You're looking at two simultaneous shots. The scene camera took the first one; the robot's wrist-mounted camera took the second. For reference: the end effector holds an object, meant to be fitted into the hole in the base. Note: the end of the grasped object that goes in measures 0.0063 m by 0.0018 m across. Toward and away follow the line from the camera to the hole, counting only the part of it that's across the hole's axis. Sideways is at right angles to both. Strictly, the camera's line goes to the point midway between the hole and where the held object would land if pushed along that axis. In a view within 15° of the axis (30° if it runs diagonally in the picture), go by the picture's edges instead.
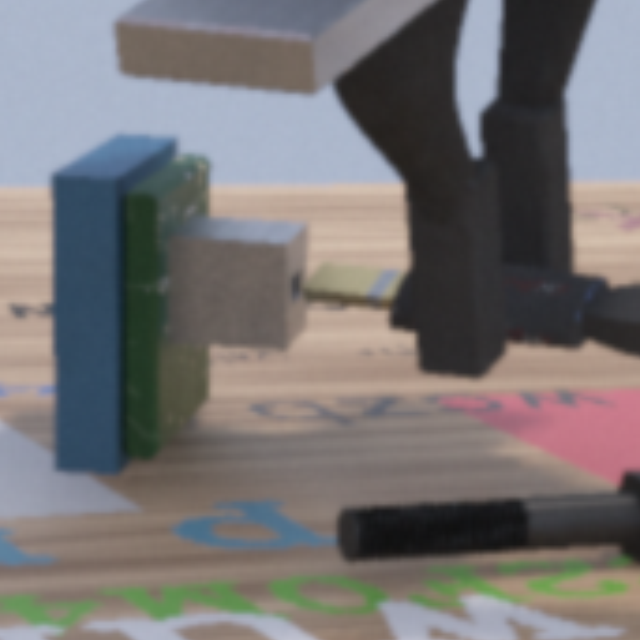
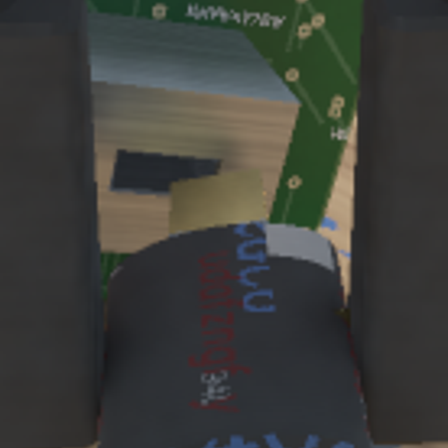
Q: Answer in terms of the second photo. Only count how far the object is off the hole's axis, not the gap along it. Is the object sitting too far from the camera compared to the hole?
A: Yes
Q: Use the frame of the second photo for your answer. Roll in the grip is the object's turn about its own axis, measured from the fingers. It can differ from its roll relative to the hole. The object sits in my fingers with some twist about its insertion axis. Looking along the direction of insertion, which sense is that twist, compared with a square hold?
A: Counterclockwise
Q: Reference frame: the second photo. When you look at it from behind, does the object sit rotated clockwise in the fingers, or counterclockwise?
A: counterclockwise
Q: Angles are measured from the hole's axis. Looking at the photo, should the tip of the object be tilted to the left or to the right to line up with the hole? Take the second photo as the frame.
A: To the left.
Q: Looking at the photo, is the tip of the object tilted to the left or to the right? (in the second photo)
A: To the right.
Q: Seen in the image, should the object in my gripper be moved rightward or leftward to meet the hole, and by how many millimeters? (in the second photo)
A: Leftward, 2.6 mm
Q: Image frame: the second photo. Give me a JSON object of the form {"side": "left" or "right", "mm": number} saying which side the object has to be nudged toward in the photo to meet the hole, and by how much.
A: {"side": "left", "mm": 2.6}
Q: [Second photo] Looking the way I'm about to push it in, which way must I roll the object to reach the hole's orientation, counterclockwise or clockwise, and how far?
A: Clockwise, 22°.
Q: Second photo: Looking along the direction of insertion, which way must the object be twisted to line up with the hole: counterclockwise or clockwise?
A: clockwise
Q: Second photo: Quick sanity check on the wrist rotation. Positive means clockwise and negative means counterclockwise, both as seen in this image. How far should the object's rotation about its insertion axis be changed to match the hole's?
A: 22°
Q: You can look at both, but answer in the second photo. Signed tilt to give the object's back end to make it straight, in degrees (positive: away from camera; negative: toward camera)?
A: +11°
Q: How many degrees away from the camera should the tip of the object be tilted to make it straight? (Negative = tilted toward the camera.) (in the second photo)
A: -11°
